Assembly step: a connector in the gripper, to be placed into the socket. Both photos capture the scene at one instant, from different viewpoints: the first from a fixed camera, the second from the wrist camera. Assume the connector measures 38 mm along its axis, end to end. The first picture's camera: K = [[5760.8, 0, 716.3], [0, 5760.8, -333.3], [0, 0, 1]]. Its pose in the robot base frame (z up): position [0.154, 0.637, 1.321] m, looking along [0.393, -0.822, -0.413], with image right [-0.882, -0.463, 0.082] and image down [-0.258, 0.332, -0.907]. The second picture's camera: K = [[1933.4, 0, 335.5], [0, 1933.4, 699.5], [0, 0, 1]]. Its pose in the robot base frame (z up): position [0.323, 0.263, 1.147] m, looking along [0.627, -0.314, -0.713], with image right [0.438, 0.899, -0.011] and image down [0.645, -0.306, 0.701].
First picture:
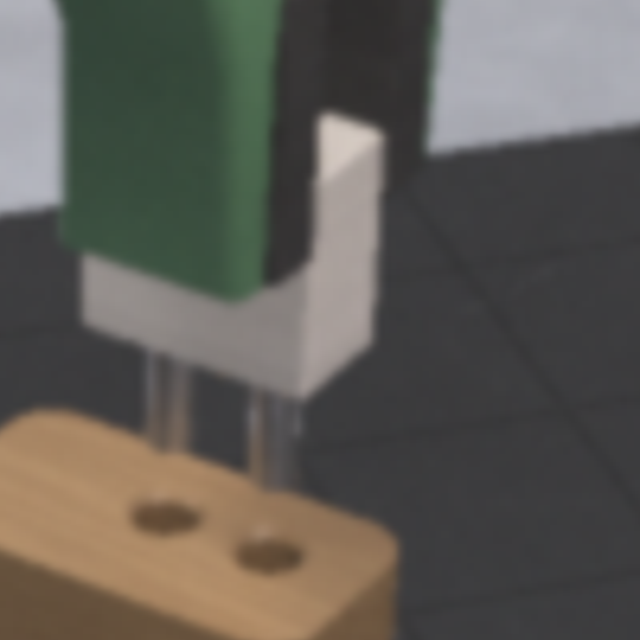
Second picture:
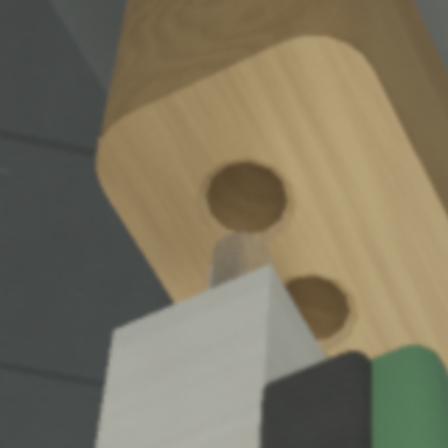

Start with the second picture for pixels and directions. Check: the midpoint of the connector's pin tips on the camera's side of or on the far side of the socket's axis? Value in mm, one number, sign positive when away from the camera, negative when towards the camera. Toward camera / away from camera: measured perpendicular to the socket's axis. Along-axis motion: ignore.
0

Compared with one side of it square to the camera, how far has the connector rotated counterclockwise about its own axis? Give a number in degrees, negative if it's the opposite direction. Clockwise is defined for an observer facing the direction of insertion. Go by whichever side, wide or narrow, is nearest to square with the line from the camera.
30
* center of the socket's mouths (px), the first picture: (216, 532)
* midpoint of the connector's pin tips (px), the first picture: (220, 460)
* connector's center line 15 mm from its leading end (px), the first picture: (226, 330)
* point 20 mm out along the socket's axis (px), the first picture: (226, 359)
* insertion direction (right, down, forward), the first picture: [-0.08, 0.91, 0.41]
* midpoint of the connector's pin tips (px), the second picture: (275, 314)
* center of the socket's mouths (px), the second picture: (279, 259)
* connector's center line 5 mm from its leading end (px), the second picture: (273, 349)
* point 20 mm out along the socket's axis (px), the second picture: (271, 397)
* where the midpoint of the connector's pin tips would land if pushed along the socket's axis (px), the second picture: (278, 260)
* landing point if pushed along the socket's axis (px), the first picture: (216, 531)
